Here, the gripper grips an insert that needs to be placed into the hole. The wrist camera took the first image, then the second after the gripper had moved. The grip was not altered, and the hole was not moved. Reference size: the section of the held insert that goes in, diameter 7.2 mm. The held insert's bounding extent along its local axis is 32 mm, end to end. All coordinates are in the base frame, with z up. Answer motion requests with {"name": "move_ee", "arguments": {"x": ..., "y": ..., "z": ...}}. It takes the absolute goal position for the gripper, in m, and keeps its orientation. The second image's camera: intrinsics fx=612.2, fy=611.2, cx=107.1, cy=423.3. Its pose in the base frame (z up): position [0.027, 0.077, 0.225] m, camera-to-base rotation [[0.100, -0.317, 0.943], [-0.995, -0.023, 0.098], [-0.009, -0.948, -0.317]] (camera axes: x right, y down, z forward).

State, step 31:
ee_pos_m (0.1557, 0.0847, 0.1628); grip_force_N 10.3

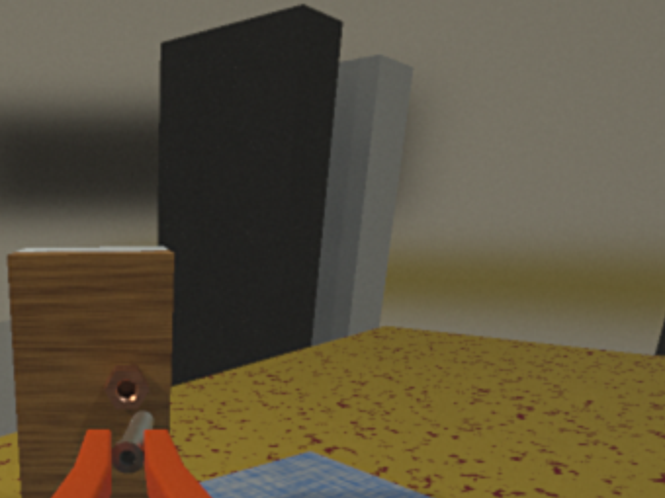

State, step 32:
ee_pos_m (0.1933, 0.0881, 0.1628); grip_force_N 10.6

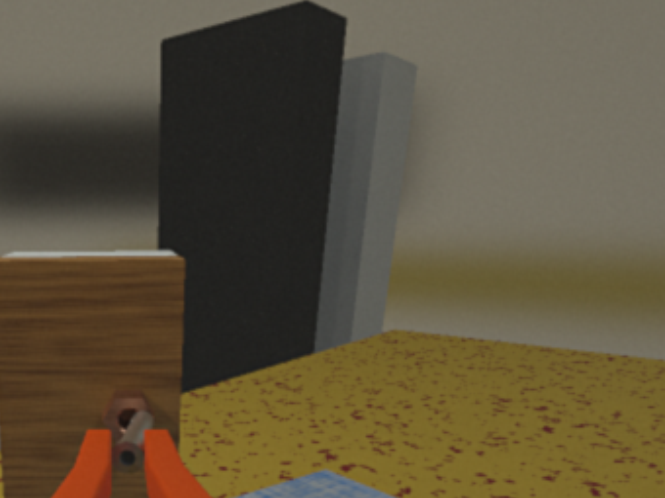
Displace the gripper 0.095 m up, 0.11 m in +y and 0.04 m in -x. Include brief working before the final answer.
Now at (0.1933, 0.0881, 0.1628)
Move by (-0.0400, 0.1100, 0.0950)
x: 0.1933 - 0.0400 = 0.1533
y: 0.0881 + 0.1100 = 0.1981
z: 0.1628 + 0.0950 = 0.2578
Answer: {"name": "move_ee", "arguments": {"x": 0.1533, "y": 0.1981, "z": 0.2578}}
